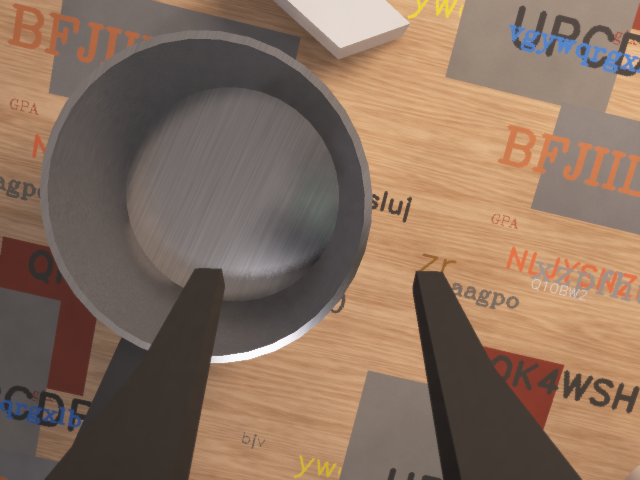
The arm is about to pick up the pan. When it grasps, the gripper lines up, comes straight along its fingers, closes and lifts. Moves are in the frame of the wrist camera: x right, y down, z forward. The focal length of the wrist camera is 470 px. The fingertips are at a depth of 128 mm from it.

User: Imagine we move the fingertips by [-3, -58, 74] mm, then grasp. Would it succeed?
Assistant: No

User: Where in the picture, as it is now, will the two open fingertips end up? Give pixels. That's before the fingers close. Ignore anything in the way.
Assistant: [252, 128] and [373, 129]

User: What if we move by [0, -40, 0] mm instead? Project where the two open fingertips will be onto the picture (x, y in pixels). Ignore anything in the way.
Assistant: [223, 128] and [414, 131]

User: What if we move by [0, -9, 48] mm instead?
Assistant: [249, 243] and [388, 245]
